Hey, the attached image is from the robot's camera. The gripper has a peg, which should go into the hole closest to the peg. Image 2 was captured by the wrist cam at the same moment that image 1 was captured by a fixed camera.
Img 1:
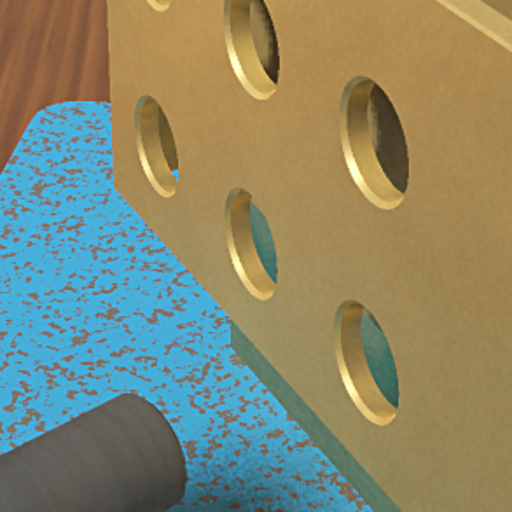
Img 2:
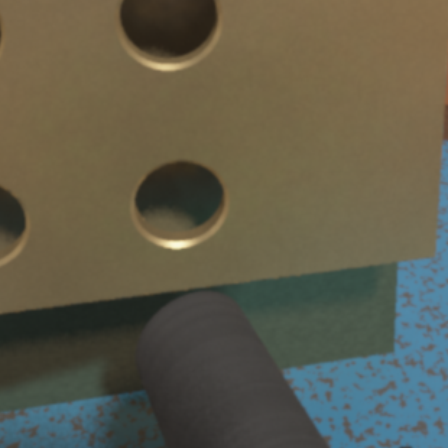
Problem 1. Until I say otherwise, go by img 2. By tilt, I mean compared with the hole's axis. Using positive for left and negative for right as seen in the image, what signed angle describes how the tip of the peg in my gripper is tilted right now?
14°

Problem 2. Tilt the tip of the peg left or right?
Right

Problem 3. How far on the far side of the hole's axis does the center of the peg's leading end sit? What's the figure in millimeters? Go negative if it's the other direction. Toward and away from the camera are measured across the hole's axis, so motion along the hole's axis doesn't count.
3
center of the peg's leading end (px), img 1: (151, 447)
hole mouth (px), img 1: (365, 362)
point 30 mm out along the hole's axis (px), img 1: (136, 435)
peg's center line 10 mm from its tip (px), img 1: (81, 485)
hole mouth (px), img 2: (180, 204)
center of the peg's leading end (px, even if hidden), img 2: (190, 339)
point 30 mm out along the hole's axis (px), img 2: (192, 331)
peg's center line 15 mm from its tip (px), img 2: (234, 427)
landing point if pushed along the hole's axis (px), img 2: (179, 218)
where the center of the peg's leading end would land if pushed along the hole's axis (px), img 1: (363, 378)
